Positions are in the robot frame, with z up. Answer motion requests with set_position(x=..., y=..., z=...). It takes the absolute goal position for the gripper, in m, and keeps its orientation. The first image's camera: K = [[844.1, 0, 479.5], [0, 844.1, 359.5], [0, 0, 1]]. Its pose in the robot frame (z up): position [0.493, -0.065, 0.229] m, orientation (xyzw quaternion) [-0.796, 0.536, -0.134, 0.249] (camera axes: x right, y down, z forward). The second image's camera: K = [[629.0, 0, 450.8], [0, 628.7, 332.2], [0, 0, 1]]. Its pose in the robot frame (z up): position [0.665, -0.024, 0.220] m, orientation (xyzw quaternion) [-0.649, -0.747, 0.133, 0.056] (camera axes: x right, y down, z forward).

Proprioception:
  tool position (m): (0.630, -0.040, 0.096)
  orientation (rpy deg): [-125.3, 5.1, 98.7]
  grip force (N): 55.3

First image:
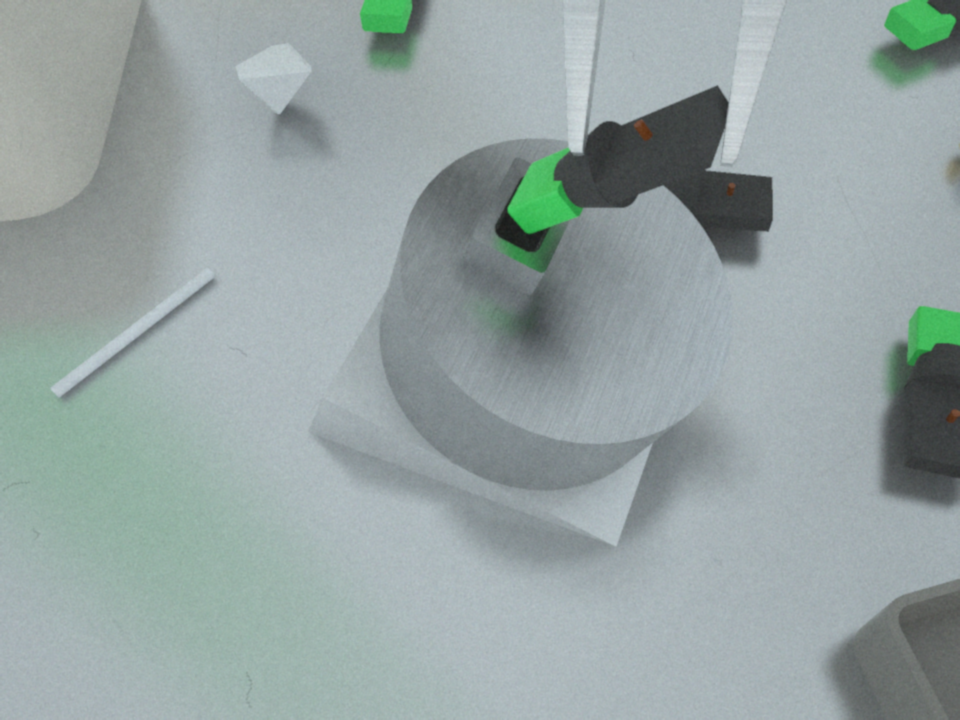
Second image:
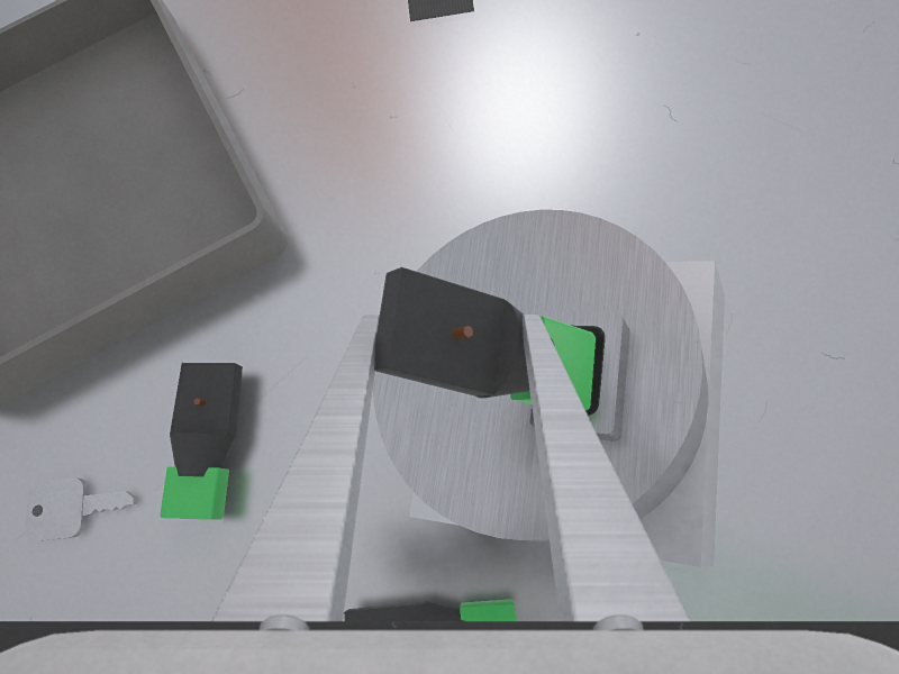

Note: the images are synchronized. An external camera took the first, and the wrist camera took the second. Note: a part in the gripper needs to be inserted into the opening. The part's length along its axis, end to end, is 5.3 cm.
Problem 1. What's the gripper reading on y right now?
-0.040
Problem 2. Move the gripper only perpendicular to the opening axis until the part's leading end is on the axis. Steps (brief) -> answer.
Now at (0.630, -0.040, 0.096)
Move by (-0.002, -0.002, -0.001)
x: 0.630 - 0.002 = 0.628
y: -0.040 - 0.002 = -0.042
z: 0.096 - 0.001 = 0.095
Answer: set_position(x=0.628, y=-0.042, z=0.095)
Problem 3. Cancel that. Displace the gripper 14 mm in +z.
set_position(x=0.630, y=-0.040, z=0.110)
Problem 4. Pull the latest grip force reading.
55.3 N
